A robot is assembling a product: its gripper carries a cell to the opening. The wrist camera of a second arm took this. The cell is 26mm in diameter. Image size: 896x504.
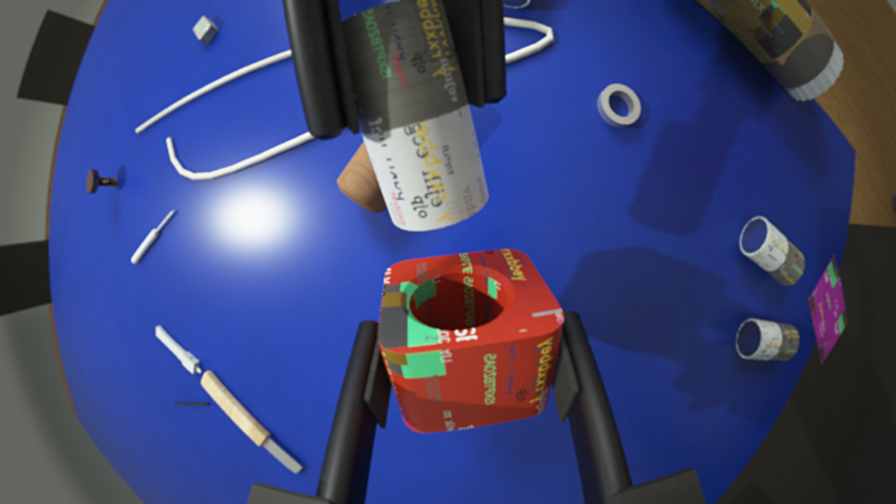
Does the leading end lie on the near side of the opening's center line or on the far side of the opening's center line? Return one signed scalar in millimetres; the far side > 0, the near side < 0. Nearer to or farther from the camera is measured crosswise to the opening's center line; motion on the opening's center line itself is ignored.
6
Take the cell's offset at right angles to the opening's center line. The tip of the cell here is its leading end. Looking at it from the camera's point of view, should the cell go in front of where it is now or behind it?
front
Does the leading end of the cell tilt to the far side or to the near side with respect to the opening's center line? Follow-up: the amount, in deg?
Far side, 5°
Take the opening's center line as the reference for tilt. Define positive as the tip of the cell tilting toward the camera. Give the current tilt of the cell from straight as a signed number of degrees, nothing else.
-5
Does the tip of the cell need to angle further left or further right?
Further left
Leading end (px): [440, 205]
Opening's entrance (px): [457, 292]
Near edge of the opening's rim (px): [460, 324]
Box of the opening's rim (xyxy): [408, 267, 506, 325]
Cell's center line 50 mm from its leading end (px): [385, 15]
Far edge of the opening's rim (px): [454, 267]
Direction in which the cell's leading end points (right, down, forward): [0.24, 0.81, 0.53]
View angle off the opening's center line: 55°
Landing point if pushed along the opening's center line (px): [447, 281]
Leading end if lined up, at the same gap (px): [450, 213]
